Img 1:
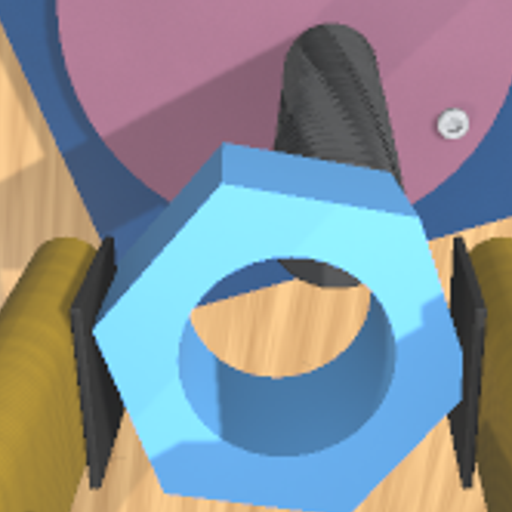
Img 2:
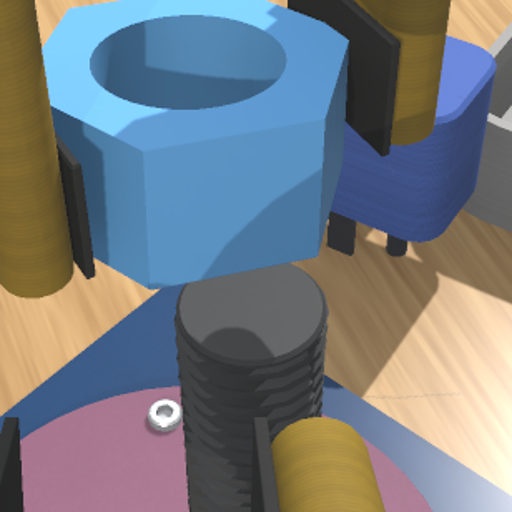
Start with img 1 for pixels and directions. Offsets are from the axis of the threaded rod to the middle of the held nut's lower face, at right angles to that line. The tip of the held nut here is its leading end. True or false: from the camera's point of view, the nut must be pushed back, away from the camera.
True
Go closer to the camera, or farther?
Farther.
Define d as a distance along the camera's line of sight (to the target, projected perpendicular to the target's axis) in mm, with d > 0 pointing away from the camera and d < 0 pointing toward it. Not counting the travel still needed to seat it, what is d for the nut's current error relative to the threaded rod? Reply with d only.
-1.6
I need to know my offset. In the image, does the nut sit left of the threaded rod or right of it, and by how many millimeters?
Left of it, 6.8 mm
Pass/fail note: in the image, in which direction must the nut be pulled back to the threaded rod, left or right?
Right
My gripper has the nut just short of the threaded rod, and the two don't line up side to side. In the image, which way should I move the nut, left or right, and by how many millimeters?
Right, 6.8 mm
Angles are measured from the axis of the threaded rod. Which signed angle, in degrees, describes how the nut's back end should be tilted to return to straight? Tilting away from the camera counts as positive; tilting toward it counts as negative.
+7°
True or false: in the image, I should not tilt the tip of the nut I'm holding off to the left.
True
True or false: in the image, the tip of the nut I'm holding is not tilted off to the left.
False
